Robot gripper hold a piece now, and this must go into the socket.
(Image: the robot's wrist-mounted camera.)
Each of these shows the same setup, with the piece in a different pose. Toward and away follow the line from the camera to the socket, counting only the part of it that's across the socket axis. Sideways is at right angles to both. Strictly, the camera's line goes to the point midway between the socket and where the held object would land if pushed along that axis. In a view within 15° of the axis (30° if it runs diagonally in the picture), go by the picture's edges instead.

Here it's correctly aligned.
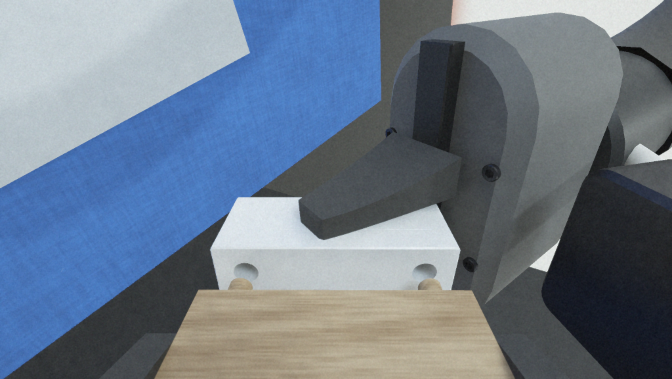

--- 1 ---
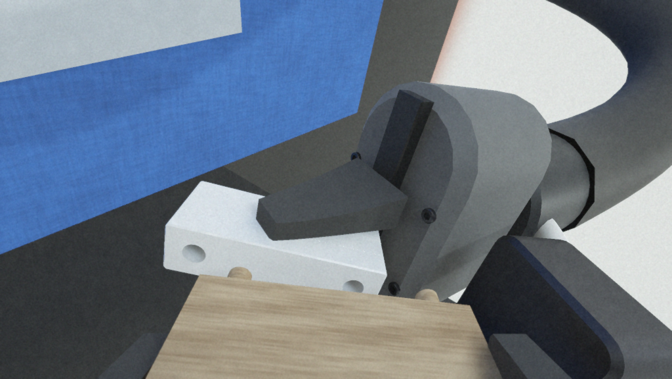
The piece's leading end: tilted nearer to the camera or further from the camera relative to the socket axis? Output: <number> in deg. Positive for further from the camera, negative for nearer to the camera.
0
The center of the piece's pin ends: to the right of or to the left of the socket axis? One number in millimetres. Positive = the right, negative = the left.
+16
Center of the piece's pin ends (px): (335, 284)
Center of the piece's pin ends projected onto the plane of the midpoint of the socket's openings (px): (335, 255)
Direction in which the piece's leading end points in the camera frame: [0.00, -0.48, 0.88]

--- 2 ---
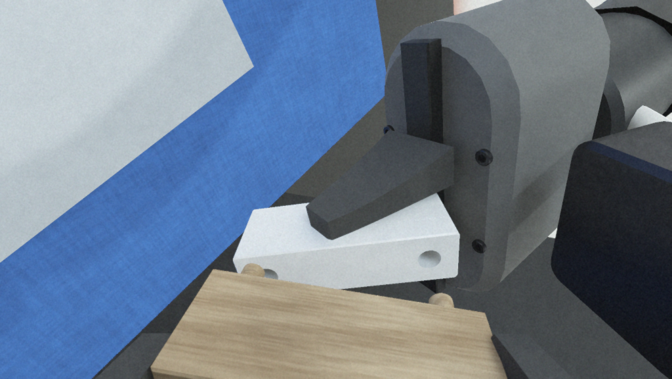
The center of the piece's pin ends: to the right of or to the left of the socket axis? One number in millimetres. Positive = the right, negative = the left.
0
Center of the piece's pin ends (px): (345, 284)
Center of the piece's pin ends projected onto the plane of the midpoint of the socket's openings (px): (344, 255)
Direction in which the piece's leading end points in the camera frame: [0.12, -0.49, 0.87]

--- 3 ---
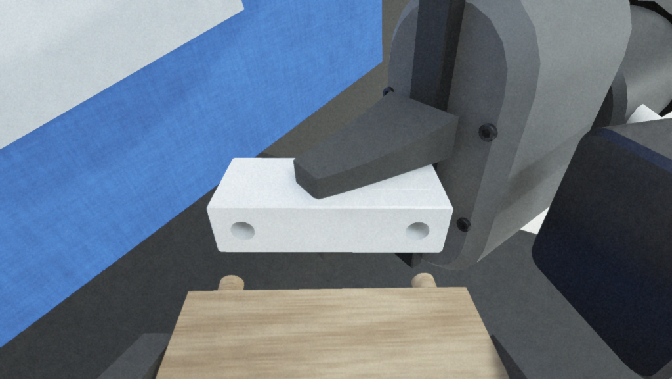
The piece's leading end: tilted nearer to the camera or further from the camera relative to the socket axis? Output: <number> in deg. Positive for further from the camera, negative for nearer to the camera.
0
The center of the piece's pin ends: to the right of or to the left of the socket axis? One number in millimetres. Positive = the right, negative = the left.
0
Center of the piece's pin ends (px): (329, 280)
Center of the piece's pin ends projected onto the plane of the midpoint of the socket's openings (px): (330, 245)
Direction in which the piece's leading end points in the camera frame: [-0.06, -0.57, 0.82]

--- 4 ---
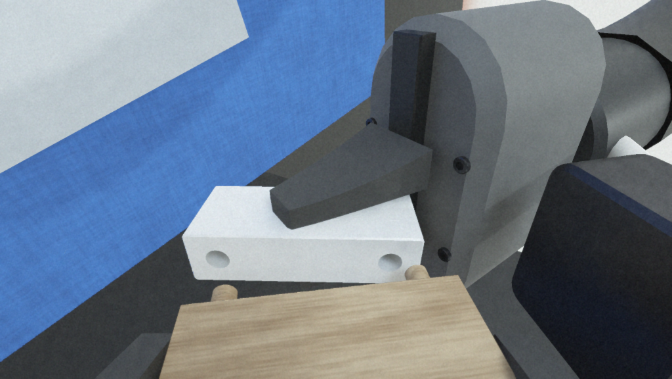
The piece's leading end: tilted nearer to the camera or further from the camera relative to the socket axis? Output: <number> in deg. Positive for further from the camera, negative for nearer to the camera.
-2
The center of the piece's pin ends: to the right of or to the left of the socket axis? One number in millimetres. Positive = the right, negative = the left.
+5
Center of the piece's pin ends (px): (323, 280)
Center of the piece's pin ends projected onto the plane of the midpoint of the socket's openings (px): (325, 257)
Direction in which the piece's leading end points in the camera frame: [-0.14, -0.56, 0.81]

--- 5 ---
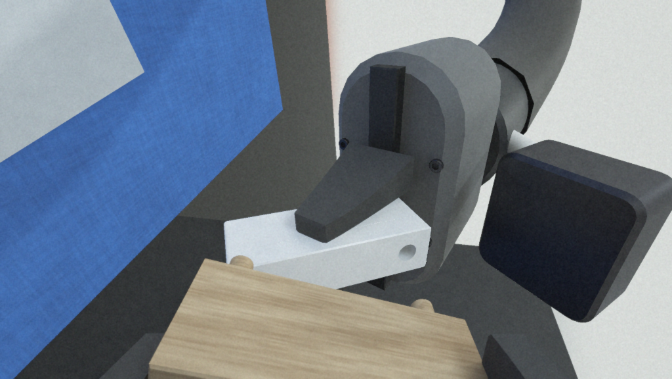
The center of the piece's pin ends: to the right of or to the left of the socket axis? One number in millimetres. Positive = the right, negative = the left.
-3
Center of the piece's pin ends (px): (335, 284)
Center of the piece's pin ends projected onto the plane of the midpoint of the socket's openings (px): (319, 251)
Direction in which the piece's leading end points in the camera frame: [0.00, -0.48, 0.88]

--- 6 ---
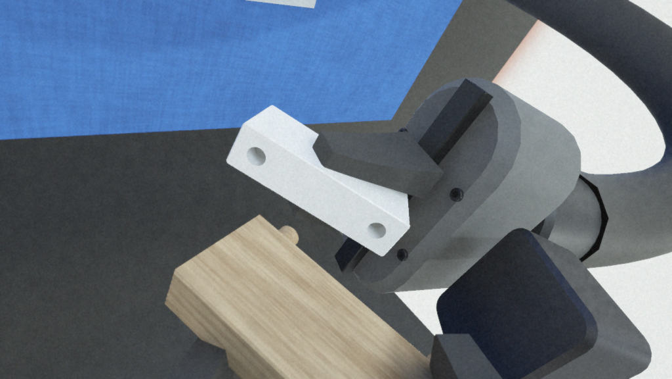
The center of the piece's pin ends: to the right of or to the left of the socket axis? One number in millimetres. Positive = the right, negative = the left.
+19
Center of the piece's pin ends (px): (361, 294)
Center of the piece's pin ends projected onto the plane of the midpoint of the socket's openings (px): (370, 223)
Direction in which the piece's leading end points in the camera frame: [0.45, -0.35, 0.82]

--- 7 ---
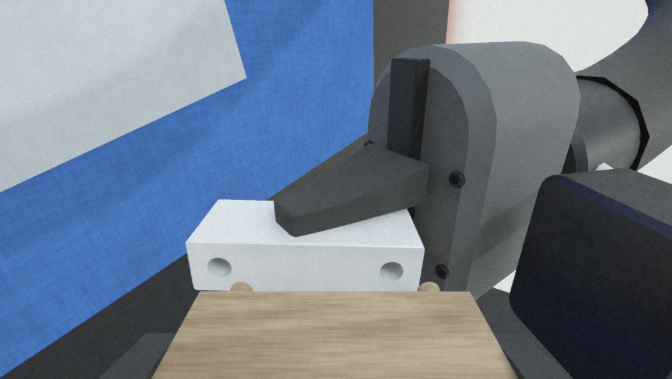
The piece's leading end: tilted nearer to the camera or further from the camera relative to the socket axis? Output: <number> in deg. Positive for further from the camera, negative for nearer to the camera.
0
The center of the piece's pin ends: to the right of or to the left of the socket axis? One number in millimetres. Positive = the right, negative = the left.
+8
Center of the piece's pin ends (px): (335, 289)
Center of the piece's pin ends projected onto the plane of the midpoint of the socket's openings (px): (335, 271)
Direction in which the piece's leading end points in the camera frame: [0.00, -0.40, 0.92]
